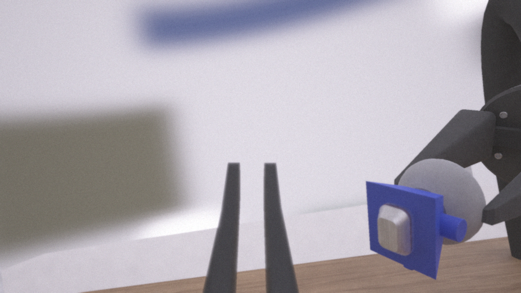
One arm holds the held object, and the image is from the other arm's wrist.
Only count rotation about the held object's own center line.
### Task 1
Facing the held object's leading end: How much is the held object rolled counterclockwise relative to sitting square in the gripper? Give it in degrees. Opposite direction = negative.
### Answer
+4
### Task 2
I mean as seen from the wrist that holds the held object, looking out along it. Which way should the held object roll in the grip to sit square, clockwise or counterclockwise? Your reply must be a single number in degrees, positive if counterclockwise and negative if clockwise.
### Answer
+4
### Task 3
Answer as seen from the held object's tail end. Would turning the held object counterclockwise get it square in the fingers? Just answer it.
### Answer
Yes
